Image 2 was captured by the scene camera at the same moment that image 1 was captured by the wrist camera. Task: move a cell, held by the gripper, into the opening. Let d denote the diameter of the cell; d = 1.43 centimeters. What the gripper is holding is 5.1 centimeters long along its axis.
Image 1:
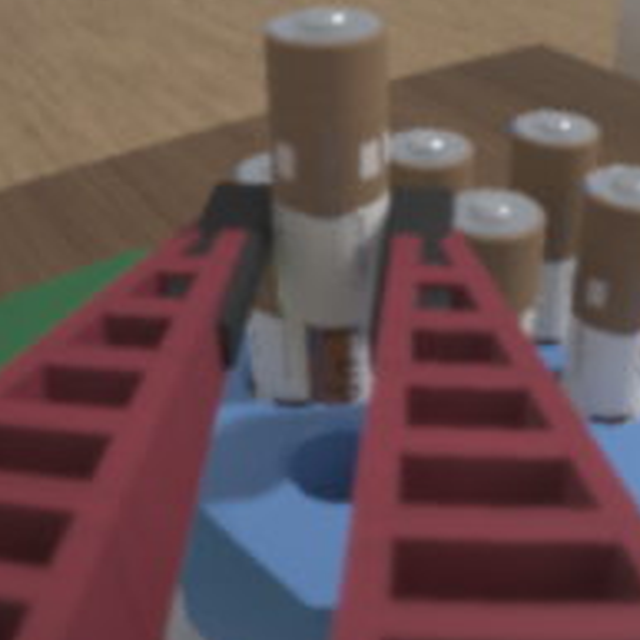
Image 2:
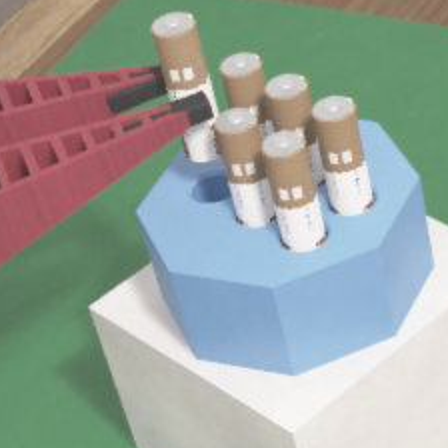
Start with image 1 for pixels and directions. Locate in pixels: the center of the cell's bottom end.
(337, 375)
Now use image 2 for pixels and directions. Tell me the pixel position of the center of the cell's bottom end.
(206, 149)
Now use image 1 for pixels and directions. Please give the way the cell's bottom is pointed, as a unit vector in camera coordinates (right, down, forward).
[-0.02, 0.87, 0.50]
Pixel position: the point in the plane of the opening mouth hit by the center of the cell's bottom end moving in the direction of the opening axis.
(341, 457)
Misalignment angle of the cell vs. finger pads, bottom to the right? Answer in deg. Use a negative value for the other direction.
0
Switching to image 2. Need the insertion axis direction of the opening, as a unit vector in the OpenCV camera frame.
[0.13, 0.70, 0.70]
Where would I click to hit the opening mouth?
(213, 186)
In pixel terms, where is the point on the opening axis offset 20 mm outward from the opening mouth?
(201, 139)
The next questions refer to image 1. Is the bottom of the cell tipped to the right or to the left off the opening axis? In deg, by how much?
0 degrees
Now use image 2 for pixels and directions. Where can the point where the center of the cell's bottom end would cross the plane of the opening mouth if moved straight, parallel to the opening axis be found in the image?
(215, 186)
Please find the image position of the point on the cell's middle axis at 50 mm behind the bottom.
(172, 24)
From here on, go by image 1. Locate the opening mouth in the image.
(340, 460)
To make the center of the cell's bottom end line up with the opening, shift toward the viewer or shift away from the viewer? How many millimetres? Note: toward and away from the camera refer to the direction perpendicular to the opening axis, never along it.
Toward, 0.7 mm
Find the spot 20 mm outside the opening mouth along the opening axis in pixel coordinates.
(335, 351)
